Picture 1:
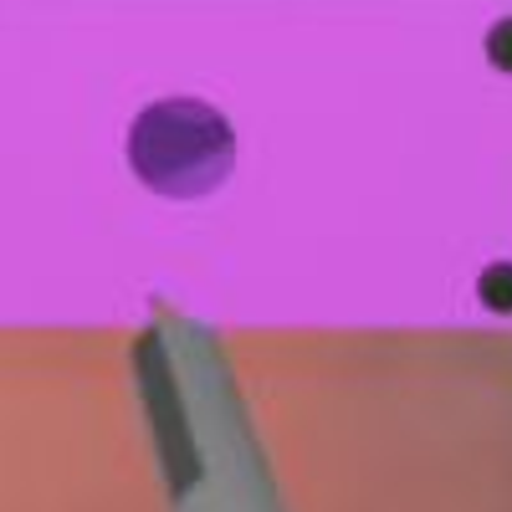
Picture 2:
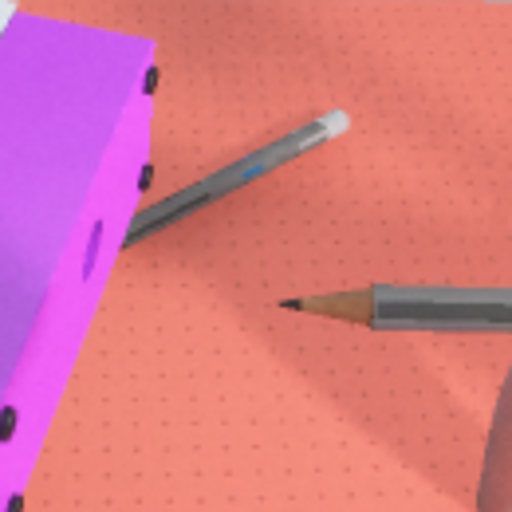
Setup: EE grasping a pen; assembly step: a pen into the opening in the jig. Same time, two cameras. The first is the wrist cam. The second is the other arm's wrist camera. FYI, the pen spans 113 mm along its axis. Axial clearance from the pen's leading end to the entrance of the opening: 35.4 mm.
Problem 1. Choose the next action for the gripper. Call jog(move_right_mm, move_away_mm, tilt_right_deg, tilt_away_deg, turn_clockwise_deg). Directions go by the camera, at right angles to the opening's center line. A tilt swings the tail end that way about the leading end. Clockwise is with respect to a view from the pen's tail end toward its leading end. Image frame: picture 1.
jog(-0.4, -2.2, -10, 7, 0)
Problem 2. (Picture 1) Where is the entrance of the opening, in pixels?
x=181, y=148
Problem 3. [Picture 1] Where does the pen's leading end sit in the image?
x=154, y=297
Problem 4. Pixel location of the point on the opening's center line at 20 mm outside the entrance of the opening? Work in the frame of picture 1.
x=167, y=215
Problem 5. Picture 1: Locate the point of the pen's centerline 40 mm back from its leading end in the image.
x=209, y=464
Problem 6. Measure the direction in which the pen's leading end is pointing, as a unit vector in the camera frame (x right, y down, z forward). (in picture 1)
[-0.19, -0.35, 0.92]
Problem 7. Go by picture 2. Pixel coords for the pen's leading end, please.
x=278, y=303
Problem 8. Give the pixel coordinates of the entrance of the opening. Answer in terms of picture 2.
x=92, y=250
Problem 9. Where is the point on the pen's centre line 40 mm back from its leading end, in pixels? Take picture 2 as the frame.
x=494, y=310
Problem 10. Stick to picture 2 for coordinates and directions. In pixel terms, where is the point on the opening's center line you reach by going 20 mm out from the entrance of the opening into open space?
x=197, y=275
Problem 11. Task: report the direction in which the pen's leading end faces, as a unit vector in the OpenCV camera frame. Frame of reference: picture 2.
[-0.99, -0.04, 0.11]
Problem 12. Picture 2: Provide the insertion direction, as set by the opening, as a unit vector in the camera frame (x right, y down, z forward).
[-0.96, -0.22, 0.18]
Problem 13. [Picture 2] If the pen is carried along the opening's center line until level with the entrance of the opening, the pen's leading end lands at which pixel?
x=92, y=258
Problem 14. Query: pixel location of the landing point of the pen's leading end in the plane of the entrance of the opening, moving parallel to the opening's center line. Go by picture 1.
x=181, y=168
